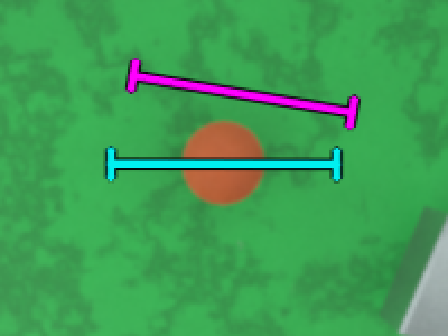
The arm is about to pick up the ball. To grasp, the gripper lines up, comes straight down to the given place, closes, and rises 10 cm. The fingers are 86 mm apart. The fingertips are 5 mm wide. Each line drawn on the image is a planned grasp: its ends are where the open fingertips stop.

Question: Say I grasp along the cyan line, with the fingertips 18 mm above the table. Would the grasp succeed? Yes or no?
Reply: Yes
